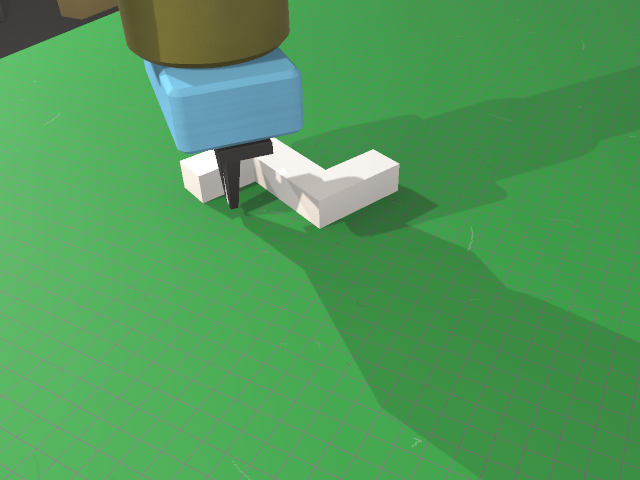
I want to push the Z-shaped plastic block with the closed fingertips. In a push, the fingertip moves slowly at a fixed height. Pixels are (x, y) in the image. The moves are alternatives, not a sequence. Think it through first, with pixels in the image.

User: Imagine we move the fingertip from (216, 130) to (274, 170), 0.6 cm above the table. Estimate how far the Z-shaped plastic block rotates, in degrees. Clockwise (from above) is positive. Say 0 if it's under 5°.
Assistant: Center of mass: (289, 175)
Looking along the push, its line passes 0.1 cm right of the center of mass.
That leaves almost no lever to turn it.
Answer: 0

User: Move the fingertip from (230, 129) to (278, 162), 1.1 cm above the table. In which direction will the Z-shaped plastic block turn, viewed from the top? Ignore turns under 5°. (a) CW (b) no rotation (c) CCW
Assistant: Center of mass: (289, 175)
Looking along the push, its line passes 0.2 cm left of the center of mass.
That leaves almost no lever to turn it.
Answer: b

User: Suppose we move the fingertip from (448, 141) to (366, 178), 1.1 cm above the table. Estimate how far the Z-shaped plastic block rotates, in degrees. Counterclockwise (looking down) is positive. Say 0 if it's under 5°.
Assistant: Center of mass: (289, 175)
Looking along the push, its line passes 3.3 cm left of the center of mass.
Pushing on the left turns it clockwise.
Answer: -12

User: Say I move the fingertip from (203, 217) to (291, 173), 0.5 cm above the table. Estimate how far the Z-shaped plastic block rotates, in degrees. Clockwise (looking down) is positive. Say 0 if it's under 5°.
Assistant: Center of mass: (289, 175)
Looking along the push, its line passes 0.5 cm left of the center of mass.
Pushing on the left turns it clockwise.
Answer: 18

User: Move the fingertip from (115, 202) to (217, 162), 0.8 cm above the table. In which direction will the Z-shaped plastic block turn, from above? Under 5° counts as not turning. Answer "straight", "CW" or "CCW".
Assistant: Center of mass: (289, 175)
Looking along the push, its line passes 3.8 cm left of the center of mass.
Pushing on the left turns it clockwise.
Answer: CW
